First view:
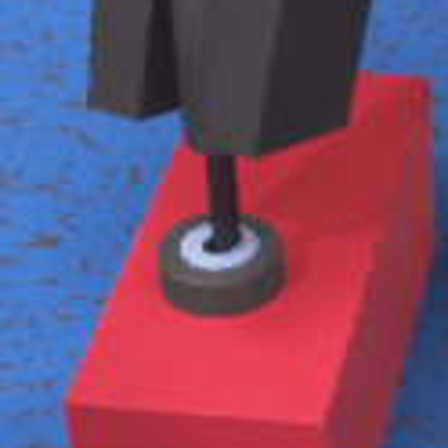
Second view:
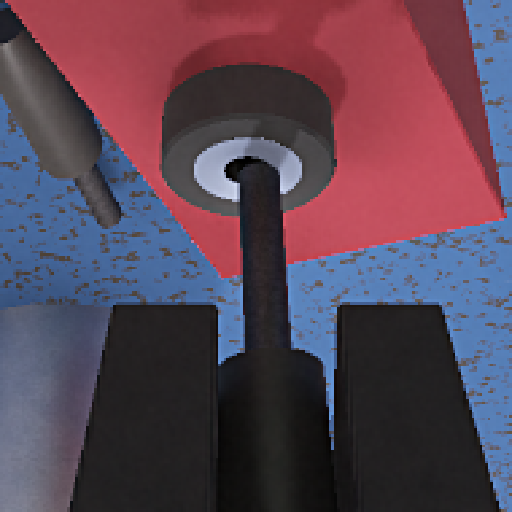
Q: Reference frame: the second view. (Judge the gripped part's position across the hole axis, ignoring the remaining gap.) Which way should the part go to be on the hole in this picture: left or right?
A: left

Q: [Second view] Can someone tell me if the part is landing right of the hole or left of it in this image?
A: It's landing right of it.

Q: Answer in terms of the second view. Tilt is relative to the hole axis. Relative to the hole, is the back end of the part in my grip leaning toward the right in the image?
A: Yes

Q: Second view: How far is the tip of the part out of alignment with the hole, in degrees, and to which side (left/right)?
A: 2 degrees, left

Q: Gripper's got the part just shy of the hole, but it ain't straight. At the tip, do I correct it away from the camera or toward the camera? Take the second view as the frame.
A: Away

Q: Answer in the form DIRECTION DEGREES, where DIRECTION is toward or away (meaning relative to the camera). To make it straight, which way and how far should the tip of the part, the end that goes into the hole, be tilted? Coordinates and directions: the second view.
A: away 2
